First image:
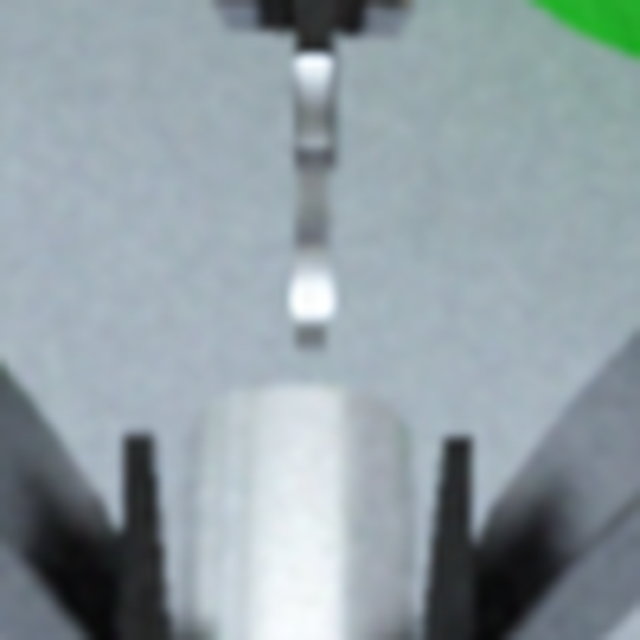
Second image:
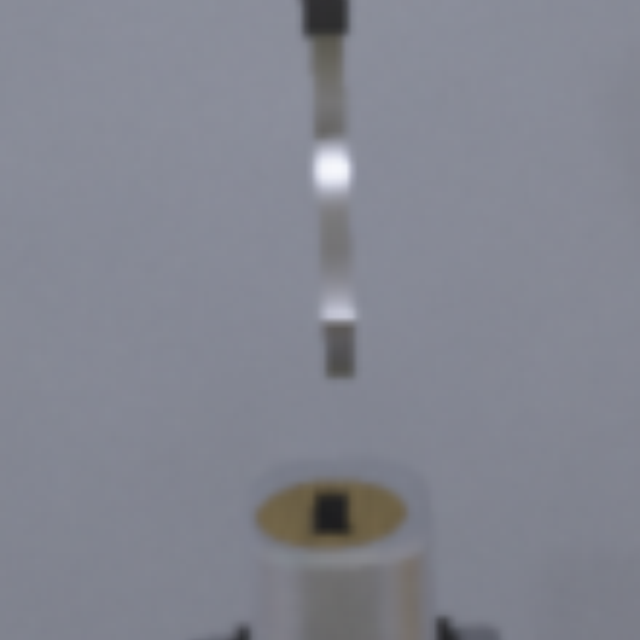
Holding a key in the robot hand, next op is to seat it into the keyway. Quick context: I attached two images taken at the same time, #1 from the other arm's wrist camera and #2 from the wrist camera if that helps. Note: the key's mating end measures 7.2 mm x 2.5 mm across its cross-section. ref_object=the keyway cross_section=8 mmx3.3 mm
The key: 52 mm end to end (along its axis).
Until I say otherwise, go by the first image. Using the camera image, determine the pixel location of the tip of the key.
(311, 335)

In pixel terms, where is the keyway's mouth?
(290, 467)

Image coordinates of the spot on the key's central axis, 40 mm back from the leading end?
(315, 16)

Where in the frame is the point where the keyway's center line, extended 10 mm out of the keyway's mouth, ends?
(292, 371)

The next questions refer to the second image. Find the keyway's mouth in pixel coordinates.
(331, 513)

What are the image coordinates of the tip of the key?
(341, 373)

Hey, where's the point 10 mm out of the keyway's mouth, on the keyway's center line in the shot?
(326, 409)

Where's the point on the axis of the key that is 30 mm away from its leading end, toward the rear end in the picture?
(326, 25)

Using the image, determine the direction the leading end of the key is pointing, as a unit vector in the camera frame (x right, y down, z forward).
[0.04, 0.94, 0.33]

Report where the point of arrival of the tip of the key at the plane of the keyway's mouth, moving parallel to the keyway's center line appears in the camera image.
(346, 514)

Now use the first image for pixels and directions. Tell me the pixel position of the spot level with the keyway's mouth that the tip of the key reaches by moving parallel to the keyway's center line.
(309, 464)

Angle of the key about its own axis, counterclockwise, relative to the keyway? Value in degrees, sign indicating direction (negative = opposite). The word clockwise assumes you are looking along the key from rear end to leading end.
0.0

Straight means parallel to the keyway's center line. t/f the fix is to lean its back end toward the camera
true

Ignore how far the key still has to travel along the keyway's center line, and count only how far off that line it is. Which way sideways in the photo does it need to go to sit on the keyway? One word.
left

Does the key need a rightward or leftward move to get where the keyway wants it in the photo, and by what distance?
Leftward, 1 mm

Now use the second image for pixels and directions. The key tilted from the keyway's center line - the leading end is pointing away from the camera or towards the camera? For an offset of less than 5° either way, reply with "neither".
neither

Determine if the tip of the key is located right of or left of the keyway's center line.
Right

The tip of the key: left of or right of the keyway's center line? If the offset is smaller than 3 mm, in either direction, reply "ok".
ok
